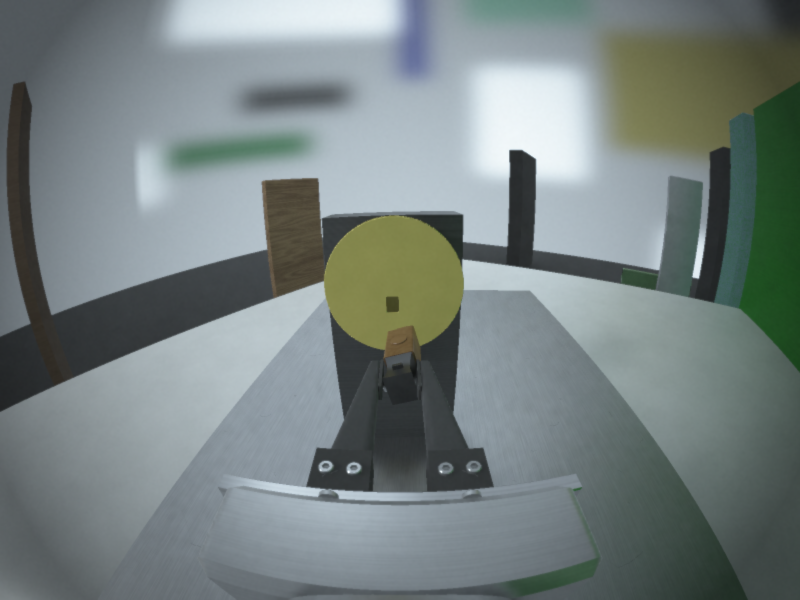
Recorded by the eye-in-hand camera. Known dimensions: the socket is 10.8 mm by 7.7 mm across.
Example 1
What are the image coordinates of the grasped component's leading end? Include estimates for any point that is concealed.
x=404, y=334
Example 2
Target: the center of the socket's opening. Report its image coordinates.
x=392, y=304
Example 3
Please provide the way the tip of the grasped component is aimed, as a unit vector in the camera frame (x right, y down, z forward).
[0.04, -0.36, 0.93]
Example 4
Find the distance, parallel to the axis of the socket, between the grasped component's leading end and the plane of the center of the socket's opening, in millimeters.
23 mm
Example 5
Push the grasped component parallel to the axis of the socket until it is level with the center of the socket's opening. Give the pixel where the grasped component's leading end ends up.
x=404, y=318
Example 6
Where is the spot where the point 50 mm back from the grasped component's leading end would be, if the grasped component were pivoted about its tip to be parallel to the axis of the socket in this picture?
x=405, y=386
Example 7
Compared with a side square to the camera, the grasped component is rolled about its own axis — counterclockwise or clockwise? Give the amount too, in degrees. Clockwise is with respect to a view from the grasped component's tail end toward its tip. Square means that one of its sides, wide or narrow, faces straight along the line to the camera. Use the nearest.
counterclockwise, 19°
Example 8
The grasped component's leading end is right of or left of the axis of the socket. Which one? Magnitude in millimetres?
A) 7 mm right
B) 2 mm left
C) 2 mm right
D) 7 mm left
A
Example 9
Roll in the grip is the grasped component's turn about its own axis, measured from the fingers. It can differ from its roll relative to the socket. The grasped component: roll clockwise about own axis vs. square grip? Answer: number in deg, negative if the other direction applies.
-17
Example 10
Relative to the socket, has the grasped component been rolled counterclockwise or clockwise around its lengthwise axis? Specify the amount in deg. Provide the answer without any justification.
counterclockwise, 15°
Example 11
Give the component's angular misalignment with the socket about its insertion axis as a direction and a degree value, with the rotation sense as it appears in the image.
anticlockwise 15 deg
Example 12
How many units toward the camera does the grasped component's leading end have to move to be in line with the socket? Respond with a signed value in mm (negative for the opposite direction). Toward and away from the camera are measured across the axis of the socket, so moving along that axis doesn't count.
9
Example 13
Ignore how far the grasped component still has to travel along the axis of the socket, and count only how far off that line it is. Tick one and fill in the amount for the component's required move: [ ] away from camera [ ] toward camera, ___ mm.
Toward camera, 9 mm
